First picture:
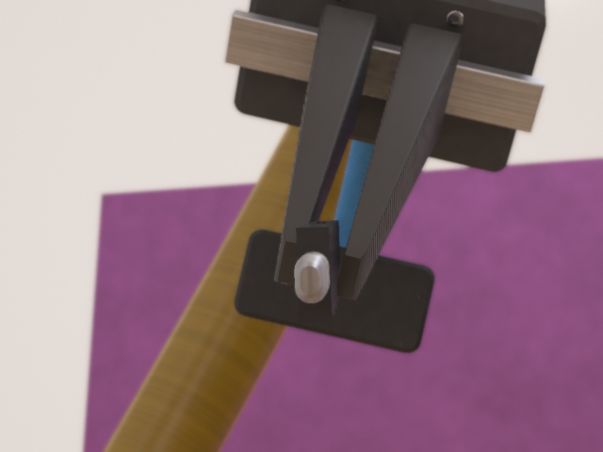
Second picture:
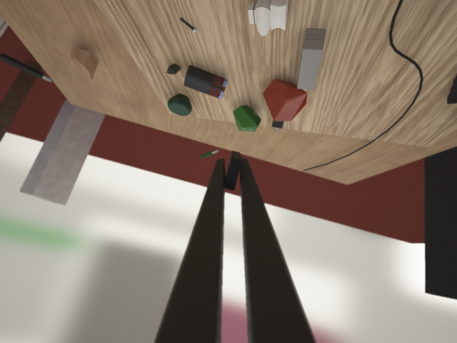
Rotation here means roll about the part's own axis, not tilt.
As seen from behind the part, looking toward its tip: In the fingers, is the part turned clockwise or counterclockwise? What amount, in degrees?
Clockwise, 15°

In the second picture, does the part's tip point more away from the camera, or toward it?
Away

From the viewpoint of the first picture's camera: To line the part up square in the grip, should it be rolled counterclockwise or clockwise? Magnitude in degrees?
Clockwise, 15°
